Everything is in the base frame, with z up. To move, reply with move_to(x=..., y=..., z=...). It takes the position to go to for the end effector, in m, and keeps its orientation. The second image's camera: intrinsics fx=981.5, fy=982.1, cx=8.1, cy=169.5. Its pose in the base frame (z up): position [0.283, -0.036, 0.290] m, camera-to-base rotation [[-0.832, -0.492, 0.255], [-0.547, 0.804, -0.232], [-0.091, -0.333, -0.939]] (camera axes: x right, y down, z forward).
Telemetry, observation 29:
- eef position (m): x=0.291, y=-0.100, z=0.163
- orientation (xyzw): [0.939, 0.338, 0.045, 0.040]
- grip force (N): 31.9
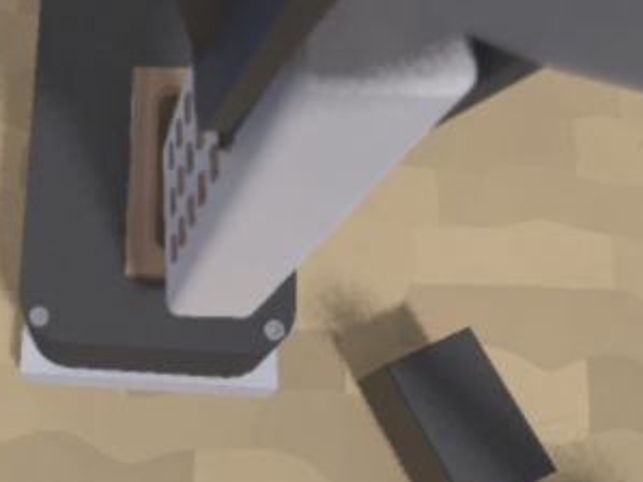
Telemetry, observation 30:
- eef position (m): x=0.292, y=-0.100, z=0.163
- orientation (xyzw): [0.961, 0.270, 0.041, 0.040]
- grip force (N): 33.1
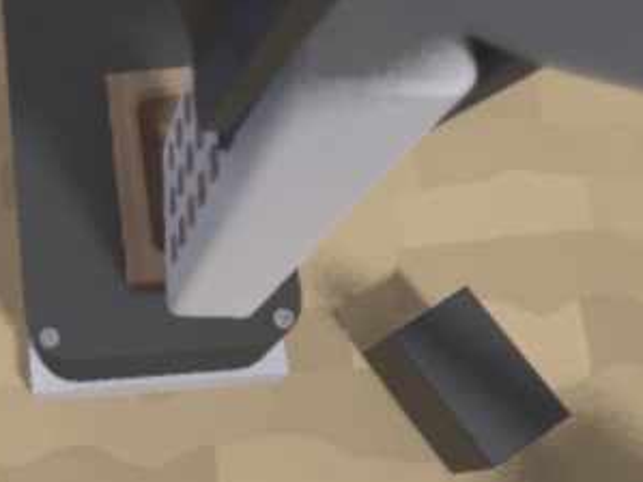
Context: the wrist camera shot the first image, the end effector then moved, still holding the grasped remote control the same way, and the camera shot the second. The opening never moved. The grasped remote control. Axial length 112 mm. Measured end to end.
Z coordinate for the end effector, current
0.163

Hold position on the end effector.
move_to(x=0.292, y=-0.100, z=0.163)

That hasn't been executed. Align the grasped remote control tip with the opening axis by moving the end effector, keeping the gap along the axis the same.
move_to(x=0.305, y=-0.117, z=0.163)
